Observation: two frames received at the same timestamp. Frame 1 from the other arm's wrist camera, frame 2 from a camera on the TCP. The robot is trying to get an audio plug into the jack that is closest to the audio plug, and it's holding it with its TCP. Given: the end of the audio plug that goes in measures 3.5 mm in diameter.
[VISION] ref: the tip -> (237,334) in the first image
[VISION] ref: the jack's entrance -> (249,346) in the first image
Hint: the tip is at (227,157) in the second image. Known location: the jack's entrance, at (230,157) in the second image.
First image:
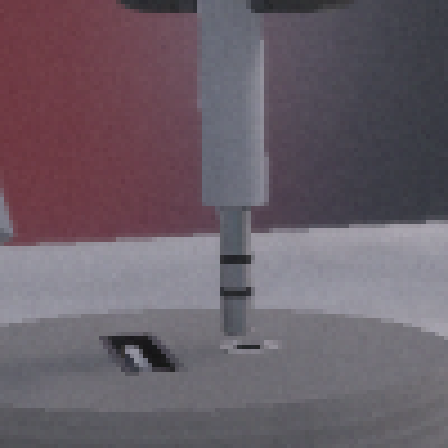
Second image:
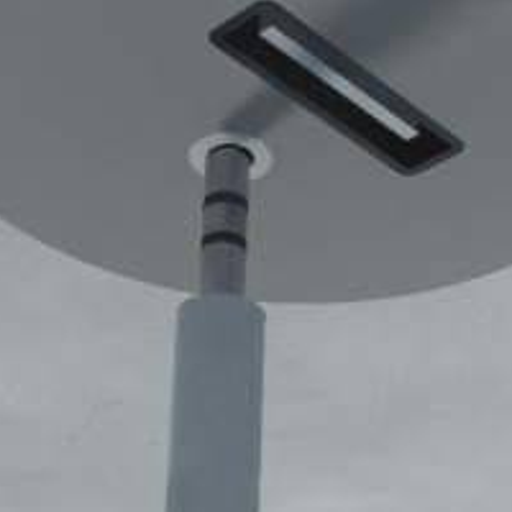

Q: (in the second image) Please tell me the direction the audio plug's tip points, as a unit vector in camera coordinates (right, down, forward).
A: [0.02, -0.94, 0.34]
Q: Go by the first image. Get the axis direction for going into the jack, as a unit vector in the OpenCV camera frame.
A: [0.02, 0.99, 0.15]
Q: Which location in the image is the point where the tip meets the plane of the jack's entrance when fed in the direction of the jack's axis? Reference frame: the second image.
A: (228,138)
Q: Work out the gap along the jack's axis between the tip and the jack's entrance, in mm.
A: 1.7 mm
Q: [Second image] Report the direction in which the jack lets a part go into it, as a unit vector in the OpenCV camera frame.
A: [0.02, -0.94, 0.34]
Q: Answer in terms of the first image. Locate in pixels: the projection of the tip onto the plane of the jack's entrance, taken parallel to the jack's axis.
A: (237,350)
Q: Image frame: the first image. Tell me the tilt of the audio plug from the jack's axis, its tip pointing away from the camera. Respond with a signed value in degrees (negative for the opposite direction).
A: 0
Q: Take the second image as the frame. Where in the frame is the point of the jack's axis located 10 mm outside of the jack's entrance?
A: (226,266)
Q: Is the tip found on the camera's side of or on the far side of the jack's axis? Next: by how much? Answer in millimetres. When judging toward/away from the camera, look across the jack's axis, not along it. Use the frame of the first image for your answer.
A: camera's side, 2.1 mm
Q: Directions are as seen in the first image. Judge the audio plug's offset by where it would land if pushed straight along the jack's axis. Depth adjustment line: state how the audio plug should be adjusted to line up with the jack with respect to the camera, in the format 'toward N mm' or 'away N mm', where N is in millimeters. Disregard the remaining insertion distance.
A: away 2.1 mm
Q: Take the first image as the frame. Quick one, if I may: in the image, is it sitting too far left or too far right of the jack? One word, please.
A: left
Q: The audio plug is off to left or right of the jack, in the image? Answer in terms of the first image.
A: Left
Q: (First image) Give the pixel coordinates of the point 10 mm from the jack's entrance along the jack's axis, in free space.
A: (247,254)
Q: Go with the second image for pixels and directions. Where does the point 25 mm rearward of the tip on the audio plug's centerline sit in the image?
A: (215,449)
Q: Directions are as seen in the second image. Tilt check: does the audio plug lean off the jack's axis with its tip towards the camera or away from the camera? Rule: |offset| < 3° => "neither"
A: neither
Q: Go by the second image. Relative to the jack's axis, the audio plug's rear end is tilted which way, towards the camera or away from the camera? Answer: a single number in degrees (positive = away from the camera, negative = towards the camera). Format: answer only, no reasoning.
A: 0
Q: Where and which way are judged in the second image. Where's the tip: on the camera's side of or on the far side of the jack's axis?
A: camera's side
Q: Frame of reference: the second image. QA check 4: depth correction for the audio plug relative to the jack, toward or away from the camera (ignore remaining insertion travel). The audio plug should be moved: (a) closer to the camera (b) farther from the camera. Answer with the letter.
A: b
